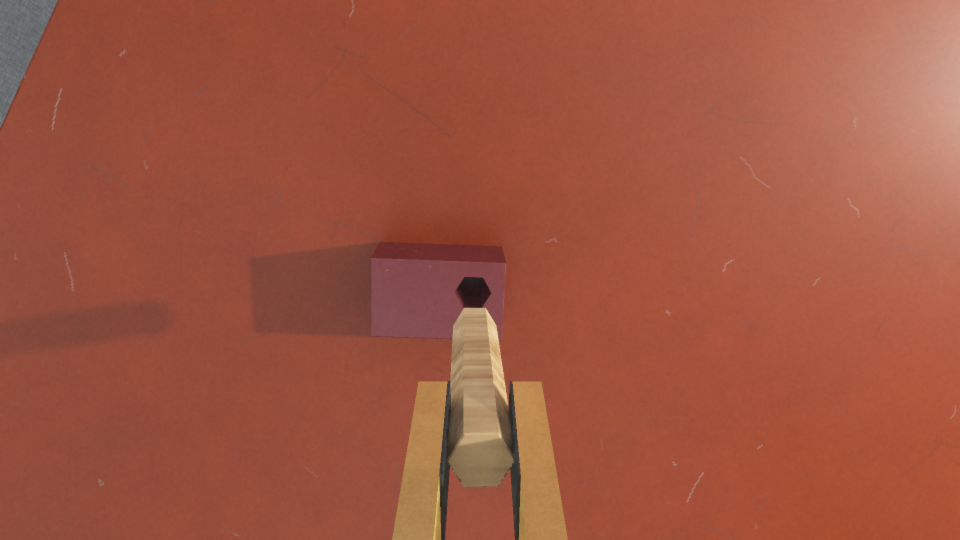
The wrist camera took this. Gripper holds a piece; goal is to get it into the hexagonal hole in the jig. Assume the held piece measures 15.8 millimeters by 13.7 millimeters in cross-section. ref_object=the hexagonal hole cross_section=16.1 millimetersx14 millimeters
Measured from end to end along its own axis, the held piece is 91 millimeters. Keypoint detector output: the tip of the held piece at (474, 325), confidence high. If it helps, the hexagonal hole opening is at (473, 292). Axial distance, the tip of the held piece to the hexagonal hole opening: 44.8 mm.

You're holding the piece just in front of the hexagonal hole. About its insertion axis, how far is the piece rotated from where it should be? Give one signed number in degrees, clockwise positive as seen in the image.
-3°

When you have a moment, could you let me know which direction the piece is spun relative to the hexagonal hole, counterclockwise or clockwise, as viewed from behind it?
Counterclockwise

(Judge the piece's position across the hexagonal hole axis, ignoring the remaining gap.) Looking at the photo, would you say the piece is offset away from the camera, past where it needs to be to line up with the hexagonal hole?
No

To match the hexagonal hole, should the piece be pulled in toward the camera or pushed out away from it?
Pushed out
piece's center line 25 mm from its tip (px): (475, 351)
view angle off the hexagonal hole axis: 17°
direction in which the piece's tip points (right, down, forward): [-0.02, -0.25, 0.97]
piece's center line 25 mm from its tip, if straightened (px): (475, 351)
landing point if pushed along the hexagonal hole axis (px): (473, 290)
